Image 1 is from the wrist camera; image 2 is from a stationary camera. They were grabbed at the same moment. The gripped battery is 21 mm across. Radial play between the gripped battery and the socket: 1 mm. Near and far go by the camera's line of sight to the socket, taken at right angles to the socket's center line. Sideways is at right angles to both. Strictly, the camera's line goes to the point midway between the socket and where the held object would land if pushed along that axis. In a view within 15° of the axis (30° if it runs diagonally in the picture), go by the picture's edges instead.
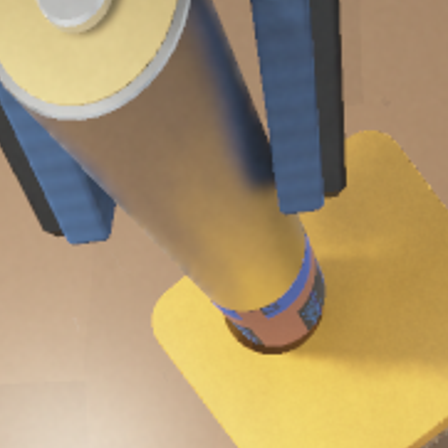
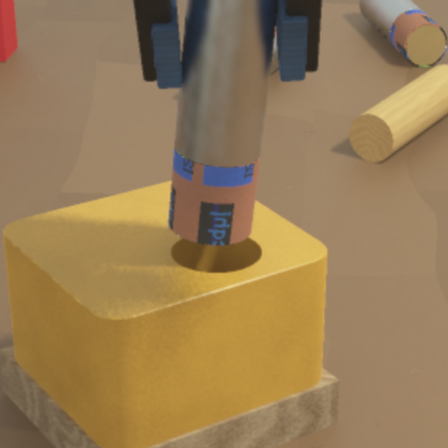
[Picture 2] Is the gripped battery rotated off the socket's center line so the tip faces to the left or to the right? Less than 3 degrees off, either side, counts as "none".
Left
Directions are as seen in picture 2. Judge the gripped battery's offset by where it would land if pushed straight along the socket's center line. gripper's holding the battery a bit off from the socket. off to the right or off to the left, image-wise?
to the left
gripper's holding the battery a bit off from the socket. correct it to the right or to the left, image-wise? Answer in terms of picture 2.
to the right
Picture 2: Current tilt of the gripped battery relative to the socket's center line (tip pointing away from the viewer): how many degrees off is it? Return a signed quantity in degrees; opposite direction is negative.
0
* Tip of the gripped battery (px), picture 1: (276, 295)
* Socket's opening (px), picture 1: (272, 302)
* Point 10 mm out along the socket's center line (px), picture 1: (265, 283)
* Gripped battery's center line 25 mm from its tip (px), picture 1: (239, 238)
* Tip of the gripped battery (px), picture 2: (209, 227)
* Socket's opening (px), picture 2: (216, 251)
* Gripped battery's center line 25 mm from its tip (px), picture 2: (219, 133)
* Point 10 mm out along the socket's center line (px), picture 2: (216, 215)
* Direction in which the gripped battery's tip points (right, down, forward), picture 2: [-0.12, 0.85, 0.51]
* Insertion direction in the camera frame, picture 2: [-0.02, 0.86, 0.52]
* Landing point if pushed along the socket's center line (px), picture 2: (210, 249)
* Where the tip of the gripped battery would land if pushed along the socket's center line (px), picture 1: (280, 306)
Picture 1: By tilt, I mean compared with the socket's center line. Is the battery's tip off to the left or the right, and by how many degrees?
The right, 5°
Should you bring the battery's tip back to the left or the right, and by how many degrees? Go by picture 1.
The left, 5°
